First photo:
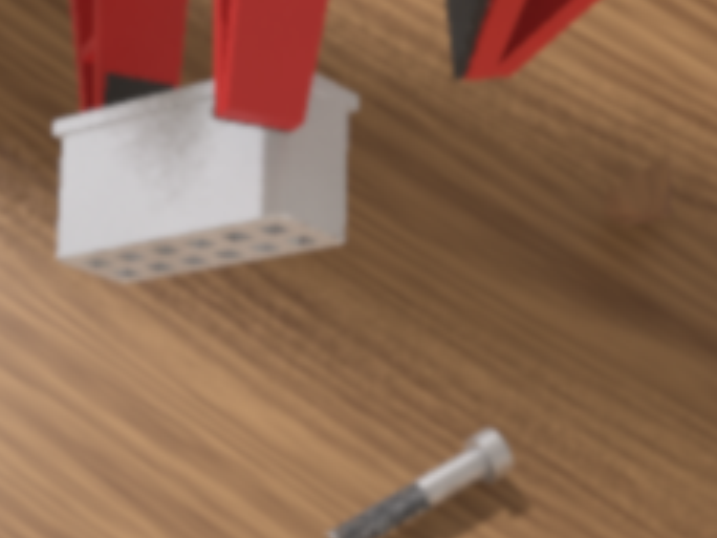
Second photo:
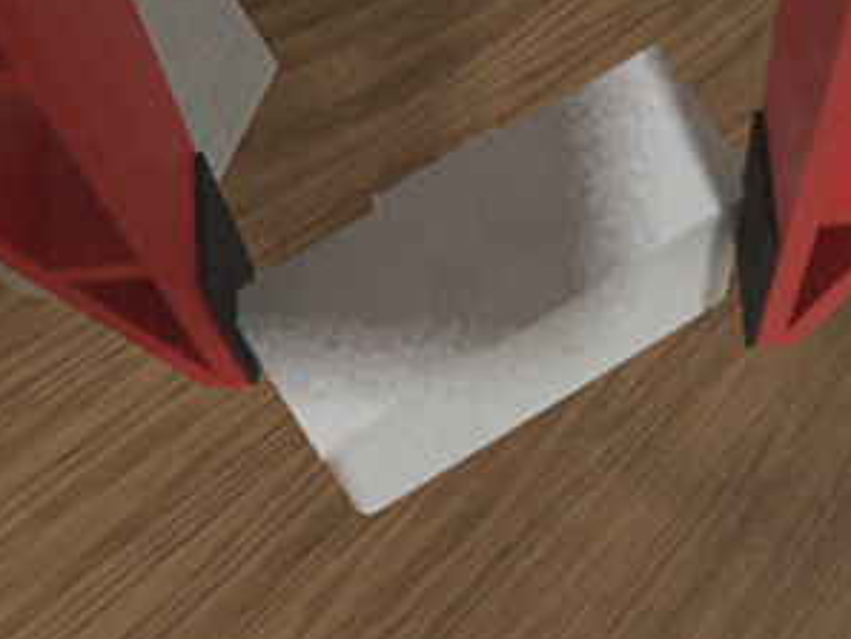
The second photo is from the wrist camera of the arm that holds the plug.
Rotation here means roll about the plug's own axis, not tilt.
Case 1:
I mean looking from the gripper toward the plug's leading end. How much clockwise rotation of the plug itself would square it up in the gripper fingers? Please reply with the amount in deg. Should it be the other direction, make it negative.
28

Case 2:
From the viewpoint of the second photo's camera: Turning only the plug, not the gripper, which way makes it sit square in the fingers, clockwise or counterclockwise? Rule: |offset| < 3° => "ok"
Clockwise
